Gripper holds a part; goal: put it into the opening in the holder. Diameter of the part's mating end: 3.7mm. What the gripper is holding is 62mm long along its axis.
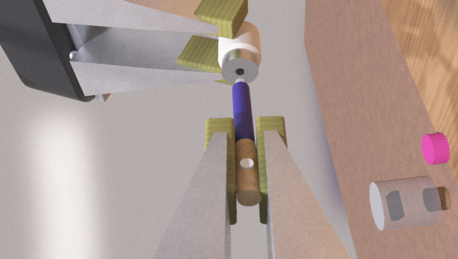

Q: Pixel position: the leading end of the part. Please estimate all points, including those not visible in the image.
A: (240, 81)
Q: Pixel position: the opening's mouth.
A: (240, 71)
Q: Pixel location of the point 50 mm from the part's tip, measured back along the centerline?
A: (246, 168)
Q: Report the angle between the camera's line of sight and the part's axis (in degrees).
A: 33°
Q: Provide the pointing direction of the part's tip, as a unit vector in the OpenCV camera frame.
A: [-0.02, -0.63, 0.78]
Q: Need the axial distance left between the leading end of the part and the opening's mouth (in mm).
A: 9 mm
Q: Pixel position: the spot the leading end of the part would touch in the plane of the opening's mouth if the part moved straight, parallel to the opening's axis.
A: (239, 65)
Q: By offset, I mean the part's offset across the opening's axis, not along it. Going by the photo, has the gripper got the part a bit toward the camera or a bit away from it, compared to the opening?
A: A bit toward the camera, 3 mm.
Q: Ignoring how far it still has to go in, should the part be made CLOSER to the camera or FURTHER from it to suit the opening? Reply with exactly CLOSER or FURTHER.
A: FURTHER
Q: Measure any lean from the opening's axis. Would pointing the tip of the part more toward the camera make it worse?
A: No
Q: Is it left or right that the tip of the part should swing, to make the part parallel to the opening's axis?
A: Right
